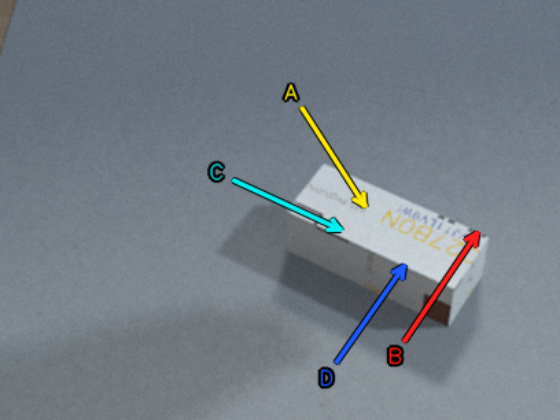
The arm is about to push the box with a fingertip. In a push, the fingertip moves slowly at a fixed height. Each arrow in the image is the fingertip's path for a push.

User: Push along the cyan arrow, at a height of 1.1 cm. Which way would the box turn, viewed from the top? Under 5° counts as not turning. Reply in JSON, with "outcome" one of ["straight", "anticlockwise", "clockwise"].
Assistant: {"outcome": "straight"}
